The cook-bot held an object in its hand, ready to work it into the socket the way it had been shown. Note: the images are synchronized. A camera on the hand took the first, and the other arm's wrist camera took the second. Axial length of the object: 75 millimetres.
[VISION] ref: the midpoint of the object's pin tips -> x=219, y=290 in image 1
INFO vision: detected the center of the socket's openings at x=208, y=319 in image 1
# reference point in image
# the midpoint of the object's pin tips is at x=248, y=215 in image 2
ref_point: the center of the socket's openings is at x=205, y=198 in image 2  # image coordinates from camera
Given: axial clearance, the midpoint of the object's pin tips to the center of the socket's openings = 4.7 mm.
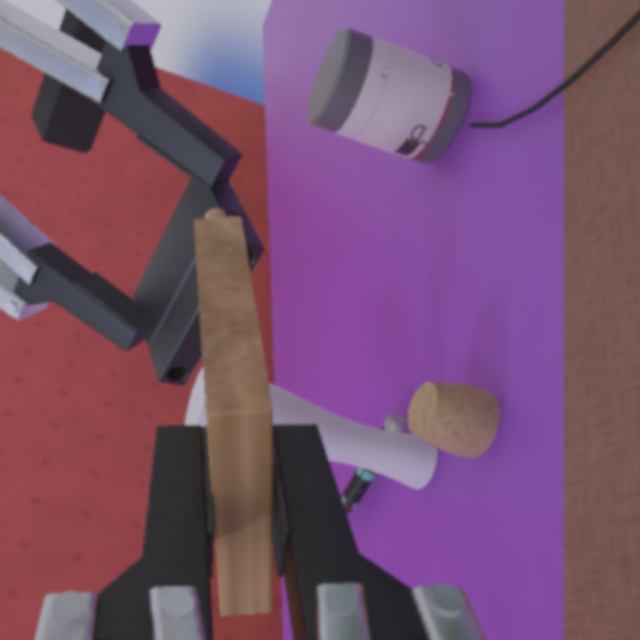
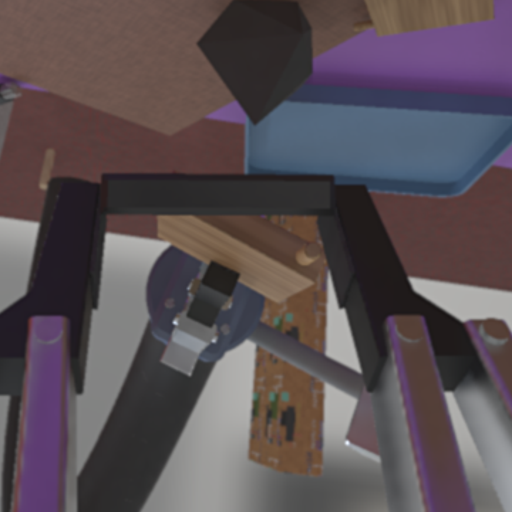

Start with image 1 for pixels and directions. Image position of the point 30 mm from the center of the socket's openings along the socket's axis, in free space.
x=239, y=400
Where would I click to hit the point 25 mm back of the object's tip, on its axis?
x=225, y=351
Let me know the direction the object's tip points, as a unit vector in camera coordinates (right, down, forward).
[-0.03, -0.64, 0.77]
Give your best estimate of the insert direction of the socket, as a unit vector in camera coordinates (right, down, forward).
[-0.24, -0.69, 0.68]
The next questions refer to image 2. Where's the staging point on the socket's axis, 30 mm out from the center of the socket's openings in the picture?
x=198, y=200
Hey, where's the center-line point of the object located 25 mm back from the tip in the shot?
x=237, y=232
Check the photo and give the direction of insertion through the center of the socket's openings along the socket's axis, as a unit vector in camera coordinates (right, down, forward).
[0.04, -0.10, -0.99]
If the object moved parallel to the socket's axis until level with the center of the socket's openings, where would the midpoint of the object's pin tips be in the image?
x=250, y=215
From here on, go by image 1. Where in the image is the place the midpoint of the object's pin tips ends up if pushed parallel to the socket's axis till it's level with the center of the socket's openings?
x=214, y=279
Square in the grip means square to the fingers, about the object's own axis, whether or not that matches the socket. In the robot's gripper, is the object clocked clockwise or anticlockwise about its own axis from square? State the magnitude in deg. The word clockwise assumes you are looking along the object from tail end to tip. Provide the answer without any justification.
4° anticlockwise
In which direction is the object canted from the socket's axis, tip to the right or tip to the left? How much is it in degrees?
9° right
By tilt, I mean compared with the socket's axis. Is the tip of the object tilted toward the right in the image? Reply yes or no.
yes
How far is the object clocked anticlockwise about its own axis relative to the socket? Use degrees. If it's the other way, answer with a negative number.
+29
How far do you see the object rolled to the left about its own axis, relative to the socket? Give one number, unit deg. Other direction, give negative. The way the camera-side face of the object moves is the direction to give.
+29
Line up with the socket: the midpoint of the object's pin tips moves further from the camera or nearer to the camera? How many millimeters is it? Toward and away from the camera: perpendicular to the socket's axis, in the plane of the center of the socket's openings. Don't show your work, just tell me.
11.8 mm further
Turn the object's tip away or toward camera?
toward
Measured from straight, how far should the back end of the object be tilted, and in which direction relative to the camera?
9°, away from the camera
